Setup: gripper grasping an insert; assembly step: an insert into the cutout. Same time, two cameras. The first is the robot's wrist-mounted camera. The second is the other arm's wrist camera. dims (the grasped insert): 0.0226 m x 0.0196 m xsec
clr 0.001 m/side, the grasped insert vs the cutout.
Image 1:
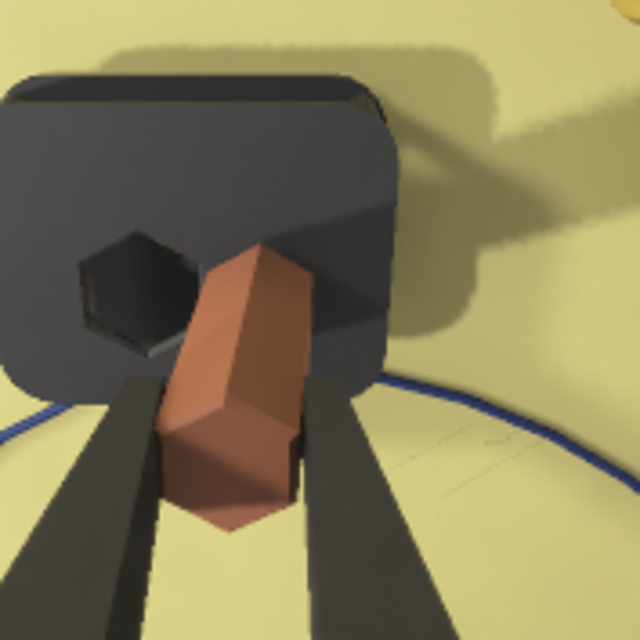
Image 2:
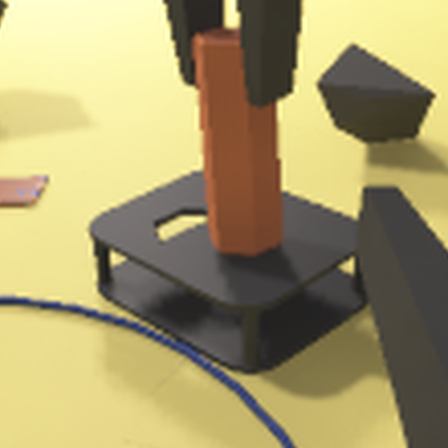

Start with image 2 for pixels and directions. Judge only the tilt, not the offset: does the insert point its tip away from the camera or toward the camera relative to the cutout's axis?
Toward
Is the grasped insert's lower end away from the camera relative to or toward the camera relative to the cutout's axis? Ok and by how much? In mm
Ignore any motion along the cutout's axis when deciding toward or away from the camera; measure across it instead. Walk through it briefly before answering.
Image 2: tip at x=246, y=242, cutout at x=193, y=226
Image 1: tip at x=261, y=298, cutout at x=143, y=296
Let g be the gap along the axis, d the offset away from image 2's camera, and s the offset to the right in image 2
s ≈ 15.7 mm
In image 2 it looks -6.1 mm out along the axis: 0.88 g + 0.47 d - 0.01 s = -6.1
In image 1 it looks 21.6 mm across the axis (right is positive): -0.91 d + 0.42 s = 21.6
Solving: g = 2.1 mm, d = -16.5 mm
Answer: Toward, 16.5 mm
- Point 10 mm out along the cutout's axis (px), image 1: x=136, y=318
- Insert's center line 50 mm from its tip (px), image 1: x=235, y=426
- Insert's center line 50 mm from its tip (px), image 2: x=235, y=76
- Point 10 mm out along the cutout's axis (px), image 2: x=191, y=197
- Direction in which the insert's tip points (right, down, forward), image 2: [0.09, 0.91, 0.41]
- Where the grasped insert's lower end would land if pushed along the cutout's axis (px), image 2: x=246, y=249
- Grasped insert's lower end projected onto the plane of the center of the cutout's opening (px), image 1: x=261, y=294
